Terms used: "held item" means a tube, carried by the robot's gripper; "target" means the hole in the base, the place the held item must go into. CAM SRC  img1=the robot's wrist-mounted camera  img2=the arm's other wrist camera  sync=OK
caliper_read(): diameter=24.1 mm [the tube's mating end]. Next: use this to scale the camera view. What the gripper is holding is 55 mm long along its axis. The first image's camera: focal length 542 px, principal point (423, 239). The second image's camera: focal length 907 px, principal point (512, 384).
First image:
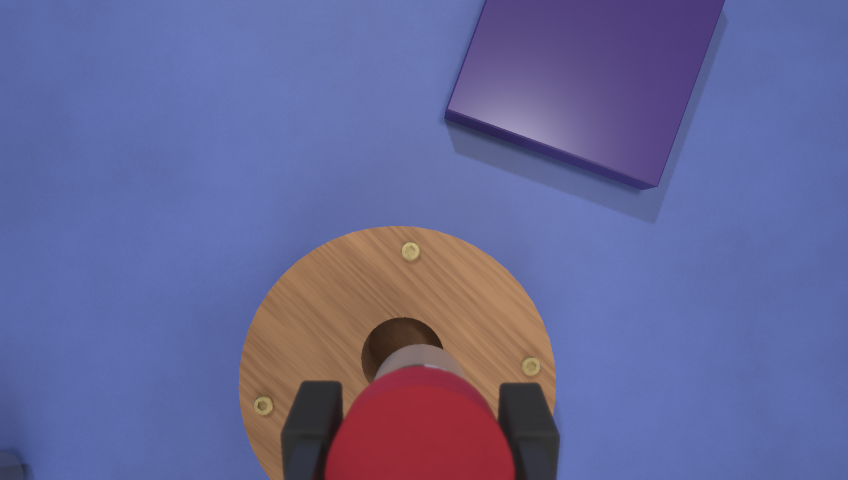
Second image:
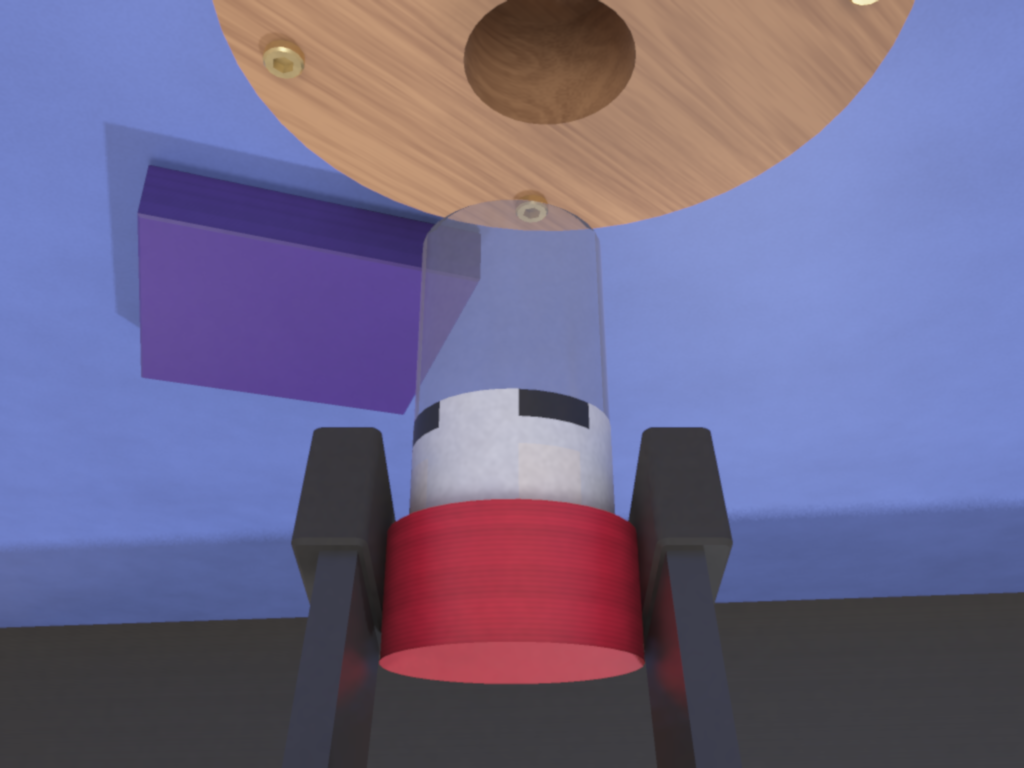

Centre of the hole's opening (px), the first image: (402, 358)
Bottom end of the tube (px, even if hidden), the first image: (420, 391)
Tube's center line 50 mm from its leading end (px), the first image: (420, 468)
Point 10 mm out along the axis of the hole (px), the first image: (401, 366)
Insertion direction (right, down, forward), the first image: [0.00, 0.00, 1.00]
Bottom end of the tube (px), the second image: (512, 248)
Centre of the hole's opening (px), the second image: (549, 62)
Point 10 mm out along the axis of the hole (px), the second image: (551, 111)
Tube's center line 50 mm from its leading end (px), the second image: (512, 621)
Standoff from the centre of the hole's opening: 35 mm
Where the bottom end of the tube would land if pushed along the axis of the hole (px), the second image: (510, 61)
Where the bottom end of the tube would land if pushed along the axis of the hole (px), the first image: (421, 360)

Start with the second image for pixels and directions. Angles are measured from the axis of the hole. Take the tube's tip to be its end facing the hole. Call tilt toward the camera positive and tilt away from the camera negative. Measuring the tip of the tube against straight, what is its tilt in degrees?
+2°

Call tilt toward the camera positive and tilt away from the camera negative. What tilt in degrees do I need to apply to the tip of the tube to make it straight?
-2°

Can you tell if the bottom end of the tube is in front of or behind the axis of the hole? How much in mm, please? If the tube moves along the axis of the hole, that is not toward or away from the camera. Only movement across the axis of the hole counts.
In front, 1 mm

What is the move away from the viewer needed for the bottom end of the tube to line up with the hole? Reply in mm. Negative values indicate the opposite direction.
+1

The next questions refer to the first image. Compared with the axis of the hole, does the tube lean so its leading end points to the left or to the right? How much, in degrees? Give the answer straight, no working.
0 degrees
